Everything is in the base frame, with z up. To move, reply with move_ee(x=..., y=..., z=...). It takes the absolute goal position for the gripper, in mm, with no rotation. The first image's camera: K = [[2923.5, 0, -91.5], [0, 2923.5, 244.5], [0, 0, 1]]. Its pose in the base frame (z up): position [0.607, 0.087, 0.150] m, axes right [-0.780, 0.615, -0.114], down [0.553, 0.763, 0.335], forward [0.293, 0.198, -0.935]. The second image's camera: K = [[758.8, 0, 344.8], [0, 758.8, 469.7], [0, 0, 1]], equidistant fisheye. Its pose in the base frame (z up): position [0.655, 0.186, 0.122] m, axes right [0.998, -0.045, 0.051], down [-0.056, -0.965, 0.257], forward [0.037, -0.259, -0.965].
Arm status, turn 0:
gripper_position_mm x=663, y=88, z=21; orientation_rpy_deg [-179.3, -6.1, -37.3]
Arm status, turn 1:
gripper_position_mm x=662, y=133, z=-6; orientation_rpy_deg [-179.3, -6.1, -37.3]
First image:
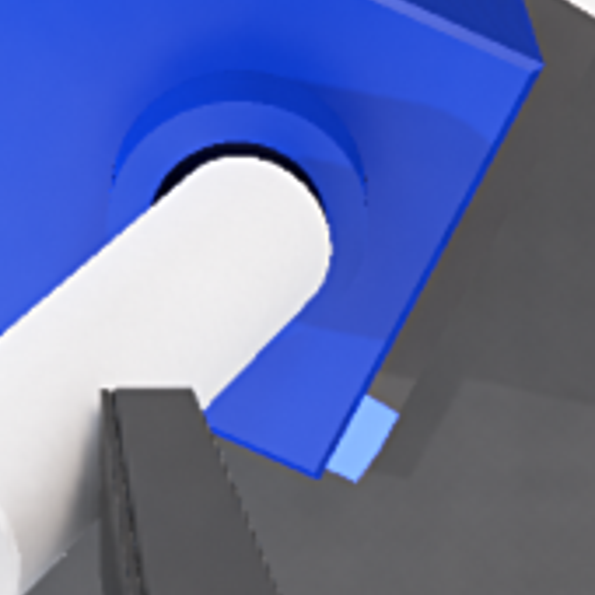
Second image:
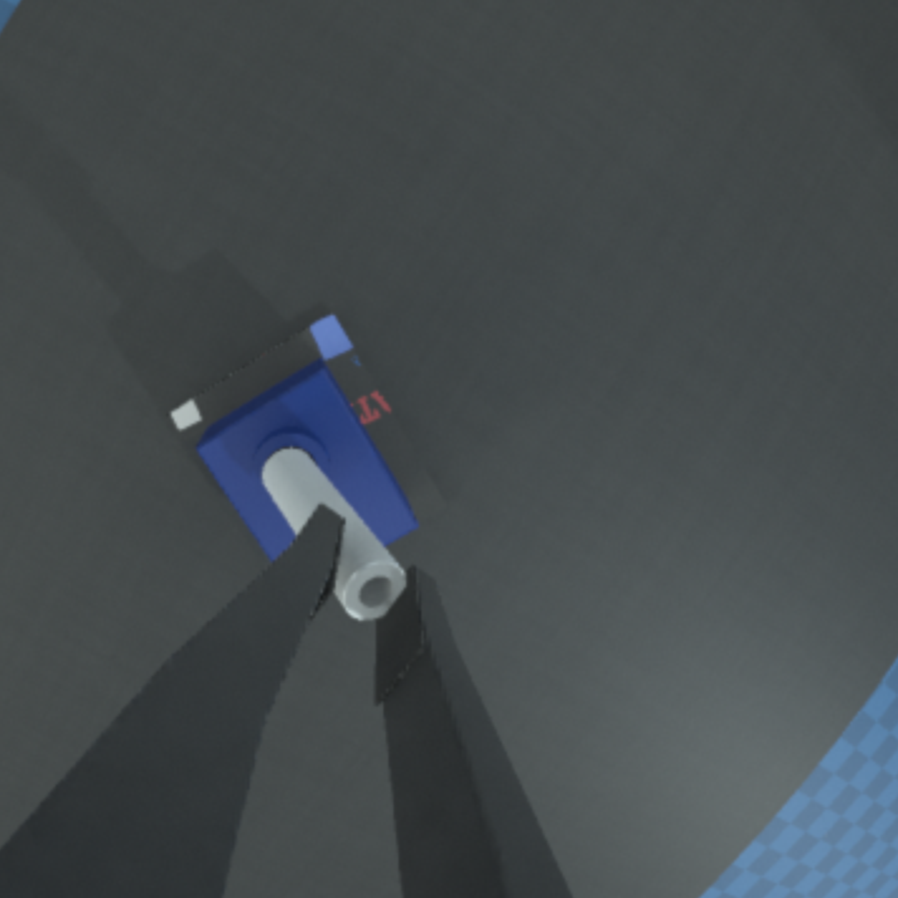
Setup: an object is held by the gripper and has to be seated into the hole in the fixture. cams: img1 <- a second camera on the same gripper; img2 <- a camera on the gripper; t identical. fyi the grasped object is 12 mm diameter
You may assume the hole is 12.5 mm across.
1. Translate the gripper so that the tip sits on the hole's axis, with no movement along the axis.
move_ee(x=663, y=132, z=-6)
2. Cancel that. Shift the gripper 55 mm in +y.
move_ee(x=662, y=188, z=-6)
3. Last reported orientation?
[-179.3, -6.1, -37.3]
